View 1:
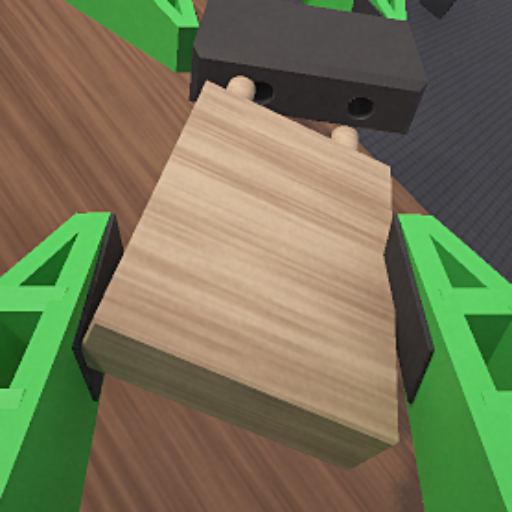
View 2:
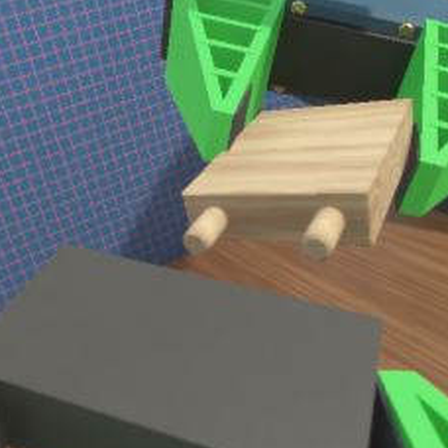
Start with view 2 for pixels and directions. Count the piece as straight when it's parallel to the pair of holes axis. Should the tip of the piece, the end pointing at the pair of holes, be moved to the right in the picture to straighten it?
Yes
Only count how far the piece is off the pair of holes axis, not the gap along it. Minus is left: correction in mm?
-3 mm
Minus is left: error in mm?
3 mm
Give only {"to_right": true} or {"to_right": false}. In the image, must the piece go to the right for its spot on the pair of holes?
{"to_right": false}
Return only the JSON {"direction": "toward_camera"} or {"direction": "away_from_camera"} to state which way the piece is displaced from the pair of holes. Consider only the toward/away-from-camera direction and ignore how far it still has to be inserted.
{"direction": "toward_camera"}
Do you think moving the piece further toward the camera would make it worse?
Yes
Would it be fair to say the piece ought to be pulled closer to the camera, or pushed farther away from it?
pushed
